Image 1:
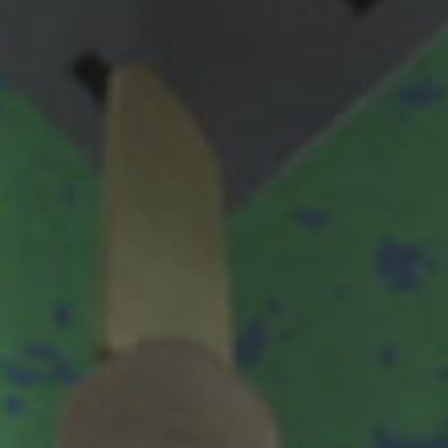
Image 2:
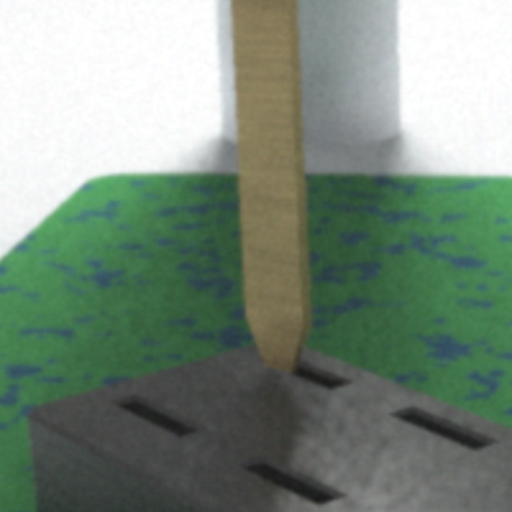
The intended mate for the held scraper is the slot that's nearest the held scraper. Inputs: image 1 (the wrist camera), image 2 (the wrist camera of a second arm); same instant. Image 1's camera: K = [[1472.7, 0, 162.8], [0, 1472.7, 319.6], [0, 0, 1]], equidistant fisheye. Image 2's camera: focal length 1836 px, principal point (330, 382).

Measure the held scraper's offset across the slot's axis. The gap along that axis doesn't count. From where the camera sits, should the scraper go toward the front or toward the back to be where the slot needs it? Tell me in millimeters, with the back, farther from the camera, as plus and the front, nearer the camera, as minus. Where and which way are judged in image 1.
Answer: +3.8 mm
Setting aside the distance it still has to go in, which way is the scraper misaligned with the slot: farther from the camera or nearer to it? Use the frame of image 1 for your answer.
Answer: Nearer
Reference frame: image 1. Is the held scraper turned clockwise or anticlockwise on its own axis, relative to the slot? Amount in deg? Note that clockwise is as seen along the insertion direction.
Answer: clockwise, 3 degrees
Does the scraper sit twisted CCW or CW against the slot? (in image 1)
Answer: It sits twisted 3° CW.
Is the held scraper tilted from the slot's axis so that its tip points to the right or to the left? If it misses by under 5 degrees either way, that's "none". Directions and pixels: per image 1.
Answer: none
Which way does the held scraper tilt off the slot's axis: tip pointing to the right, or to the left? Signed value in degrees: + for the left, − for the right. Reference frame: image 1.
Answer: 2
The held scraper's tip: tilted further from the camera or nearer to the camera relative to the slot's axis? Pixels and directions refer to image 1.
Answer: nearer
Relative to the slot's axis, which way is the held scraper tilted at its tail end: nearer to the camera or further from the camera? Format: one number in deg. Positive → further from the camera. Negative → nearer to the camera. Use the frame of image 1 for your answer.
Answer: 8
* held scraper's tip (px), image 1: (165, 91)
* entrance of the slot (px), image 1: (134, 116)
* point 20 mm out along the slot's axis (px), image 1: (126, 175)
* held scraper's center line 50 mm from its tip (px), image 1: (166, 346)
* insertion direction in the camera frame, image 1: [0.02, -0.43, 0.90]
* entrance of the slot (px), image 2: (305, 370)
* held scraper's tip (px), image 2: (280, 369)
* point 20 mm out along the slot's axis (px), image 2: (300, 252)
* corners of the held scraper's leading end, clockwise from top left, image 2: (265, 366), (269, 365), (295, 372), (290, 372)
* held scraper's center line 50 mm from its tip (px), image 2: (265, 53)
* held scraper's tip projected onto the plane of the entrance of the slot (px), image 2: (280, 378)
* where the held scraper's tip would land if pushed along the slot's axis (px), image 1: (166, 88)
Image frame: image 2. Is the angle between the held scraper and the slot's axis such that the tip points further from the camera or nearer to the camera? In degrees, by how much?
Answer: nearer, 9 degrees
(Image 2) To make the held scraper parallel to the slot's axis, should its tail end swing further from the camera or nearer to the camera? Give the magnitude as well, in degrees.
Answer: nearer, 9 degrees
